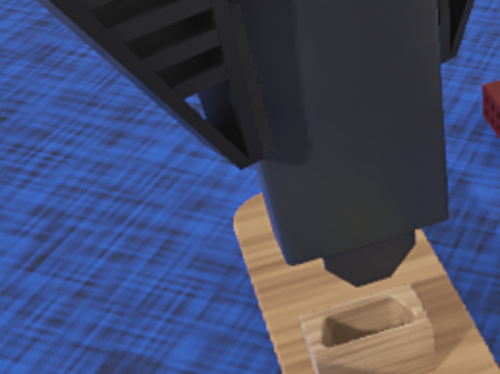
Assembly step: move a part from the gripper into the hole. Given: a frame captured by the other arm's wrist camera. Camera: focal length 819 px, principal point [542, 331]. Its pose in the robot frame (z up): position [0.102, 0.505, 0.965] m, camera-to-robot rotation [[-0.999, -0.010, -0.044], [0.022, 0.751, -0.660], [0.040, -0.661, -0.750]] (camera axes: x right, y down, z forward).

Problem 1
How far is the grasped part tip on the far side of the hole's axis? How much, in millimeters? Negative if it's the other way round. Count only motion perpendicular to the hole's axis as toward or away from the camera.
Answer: 1.8
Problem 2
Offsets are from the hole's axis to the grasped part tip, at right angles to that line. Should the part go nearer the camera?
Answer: Yes
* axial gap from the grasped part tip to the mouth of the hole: 8.0 mm
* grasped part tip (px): [371, 277]
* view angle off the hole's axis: 43 deg
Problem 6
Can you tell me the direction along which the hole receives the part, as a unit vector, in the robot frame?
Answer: [0.00, 0.00, -1.00]
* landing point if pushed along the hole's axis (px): [376, 309]
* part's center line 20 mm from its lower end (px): [356, 184]
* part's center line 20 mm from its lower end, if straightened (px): [356, 184]
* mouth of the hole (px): [365, 318]
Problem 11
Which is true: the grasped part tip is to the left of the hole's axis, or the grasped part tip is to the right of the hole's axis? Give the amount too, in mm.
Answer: 2.3 mm right
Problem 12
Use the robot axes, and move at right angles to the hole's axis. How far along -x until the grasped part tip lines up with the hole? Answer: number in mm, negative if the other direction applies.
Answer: -1.8
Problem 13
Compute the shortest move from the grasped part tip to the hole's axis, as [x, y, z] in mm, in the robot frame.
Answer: [1.8, 2.2, 0.0]
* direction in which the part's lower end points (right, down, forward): [-0.04, 0.66, 0.75]
